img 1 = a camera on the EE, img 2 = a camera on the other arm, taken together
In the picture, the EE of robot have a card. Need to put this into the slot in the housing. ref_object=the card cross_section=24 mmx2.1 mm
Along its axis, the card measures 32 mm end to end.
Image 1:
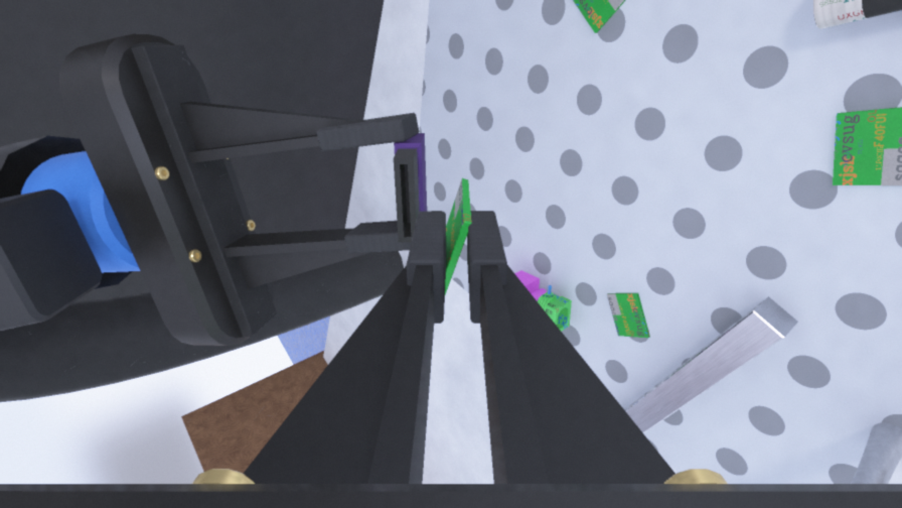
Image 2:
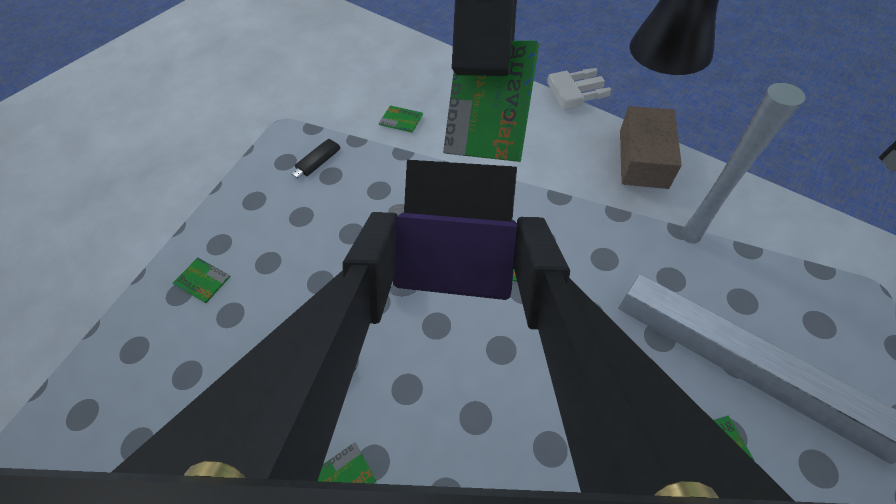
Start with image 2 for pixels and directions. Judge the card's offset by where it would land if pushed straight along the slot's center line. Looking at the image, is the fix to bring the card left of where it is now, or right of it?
The fix is to bring it left.
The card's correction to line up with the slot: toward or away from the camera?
Toward
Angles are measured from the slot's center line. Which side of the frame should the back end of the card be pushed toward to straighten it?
Left
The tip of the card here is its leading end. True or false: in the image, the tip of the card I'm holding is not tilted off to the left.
False
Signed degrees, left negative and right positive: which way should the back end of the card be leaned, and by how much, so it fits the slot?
-4°
